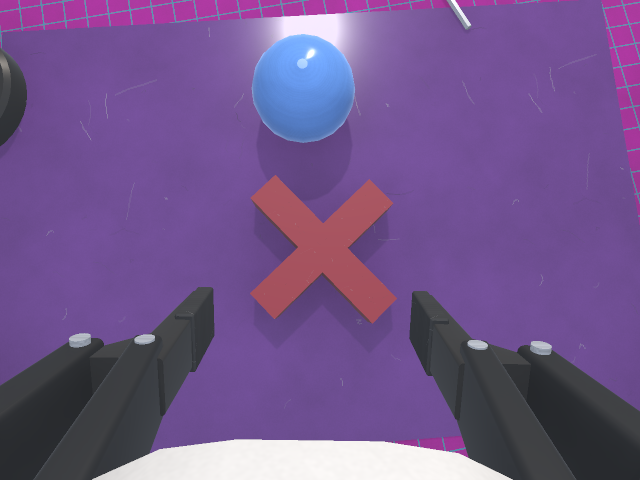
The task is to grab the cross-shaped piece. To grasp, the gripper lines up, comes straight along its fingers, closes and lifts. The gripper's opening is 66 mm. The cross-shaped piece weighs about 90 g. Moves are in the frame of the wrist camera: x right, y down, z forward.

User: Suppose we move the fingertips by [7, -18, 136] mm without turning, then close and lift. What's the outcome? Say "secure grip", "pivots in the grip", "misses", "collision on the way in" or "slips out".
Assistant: secure grip
